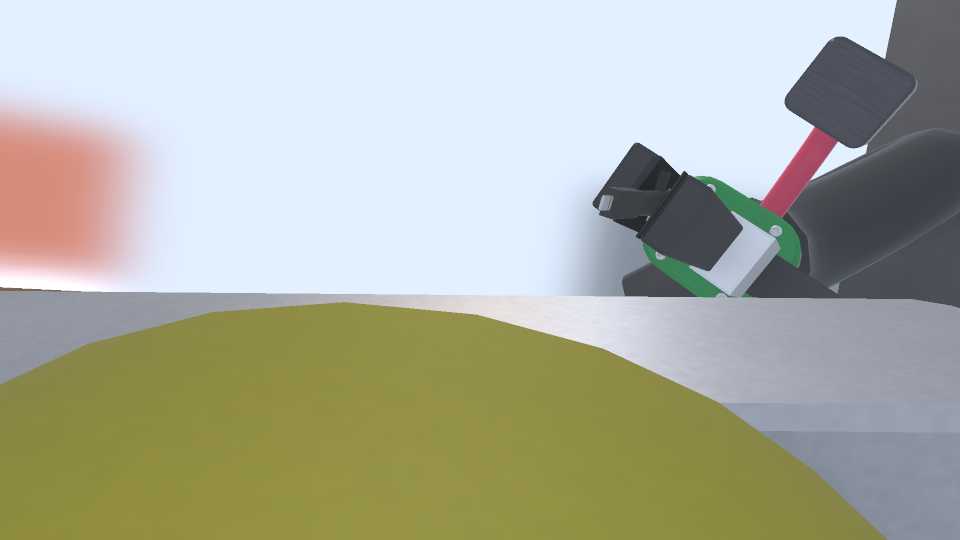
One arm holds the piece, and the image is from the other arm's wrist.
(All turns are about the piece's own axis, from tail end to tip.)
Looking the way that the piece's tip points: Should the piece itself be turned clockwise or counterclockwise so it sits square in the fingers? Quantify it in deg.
Counterclockwise, 17 deg
